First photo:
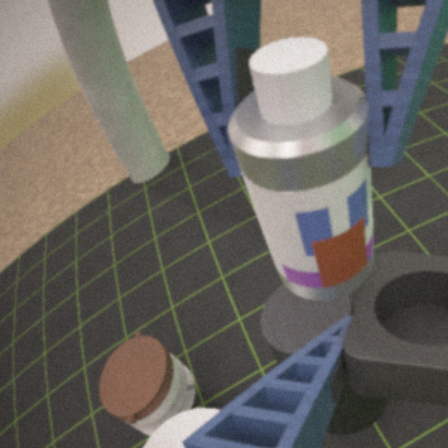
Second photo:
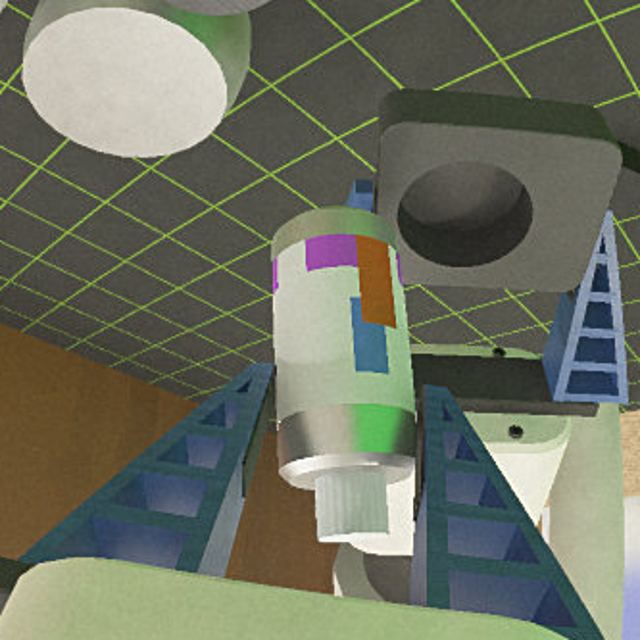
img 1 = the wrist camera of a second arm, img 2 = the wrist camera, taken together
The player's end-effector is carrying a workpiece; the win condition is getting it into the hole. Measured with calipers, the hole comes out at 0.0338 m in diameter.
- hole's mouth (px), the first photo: [430, 304]
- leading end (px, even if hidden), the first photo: [326, 261]
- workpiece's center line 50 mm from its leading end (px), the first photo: [300, 129]
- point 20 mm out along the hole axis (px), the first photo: [433, 249]
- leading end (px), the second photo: [334, 235]
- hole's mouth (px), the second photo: [465, 217]
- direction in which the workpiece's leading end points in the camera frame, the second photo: [-0.06, -0.97, 0.25]
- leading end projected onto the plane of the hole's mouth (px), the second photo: [336, 206]
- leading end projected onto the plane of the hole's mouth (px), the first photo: [330, 290]
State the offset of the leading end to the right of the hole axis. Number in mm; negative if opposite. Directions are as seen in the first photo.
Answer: -30.3
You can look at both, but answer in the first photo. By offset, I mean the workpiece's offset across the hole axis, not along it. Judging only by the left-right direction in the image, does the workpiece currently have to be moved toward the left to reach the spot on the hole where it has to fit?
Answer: No
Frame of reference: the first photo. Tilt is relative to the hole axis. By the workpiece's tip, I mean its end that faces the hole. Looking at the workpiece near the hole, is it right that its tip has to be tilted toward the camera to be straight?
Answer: Yes
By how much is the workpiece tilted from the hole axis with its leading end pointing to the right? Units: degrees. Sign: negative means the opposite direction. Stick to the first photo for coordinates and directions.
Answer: 0
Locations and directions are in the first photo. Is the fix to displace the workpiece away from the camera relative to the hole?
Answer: No
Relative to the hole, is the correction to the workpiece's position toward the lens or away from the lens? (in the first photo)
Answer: Toward the lens
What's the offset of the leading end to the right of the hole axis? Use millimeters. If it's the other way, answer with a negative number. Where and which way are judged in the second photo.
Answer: -31.4
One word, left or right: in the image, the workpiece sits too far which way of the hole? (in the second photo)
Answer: left
